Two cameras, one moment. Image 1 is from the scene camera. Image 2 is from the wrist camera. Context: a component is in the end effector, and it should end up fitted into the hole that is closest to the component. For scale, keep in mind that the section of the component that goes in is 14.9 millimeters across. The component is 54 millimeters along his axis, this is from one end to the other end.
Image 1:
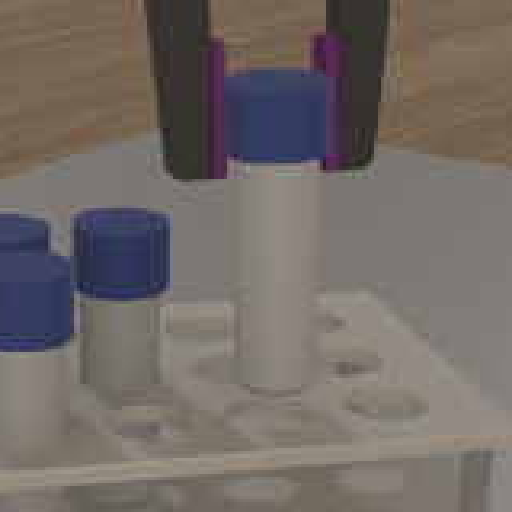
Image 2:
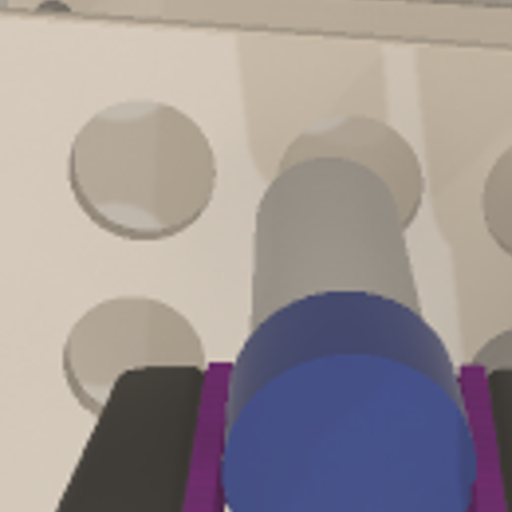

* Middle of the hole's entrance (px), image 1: [267, 413]
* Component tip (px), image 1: [275, 380]
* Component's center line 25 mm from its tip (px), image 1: [276, 247]
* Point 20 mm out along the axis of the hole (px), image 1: [272, 307]
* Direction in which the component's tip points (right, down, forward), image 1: [0.04, 0.92, 0.39]
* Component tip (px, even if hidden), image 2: [327, 223]
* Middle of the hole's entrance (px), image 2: [349, 186]
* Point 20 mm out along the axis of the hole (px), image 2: [349, 250]
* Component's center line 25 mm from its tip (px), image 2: [335, 314]
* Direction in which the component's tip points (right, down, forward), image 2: [-0.05, -0.26, 0.97]
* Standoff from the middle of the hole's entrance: 5.1 mm
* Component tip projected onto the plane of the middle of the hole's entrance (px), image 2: [328, 207]
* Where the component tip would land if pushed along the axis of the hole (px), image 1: [274, 406]

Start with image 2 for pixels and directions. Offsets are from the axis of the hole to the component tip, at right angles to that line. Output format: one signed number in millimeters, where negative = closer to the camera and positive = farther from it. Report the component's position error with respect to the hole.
2.5

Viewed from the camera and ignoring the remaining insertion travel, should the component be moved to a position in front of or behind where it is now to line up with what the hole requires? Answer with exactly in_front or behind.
in_front

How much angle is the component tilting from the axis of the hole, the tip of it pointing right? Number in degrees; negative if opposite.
-3

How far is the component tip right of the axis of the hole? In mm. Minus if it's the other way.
-2.2
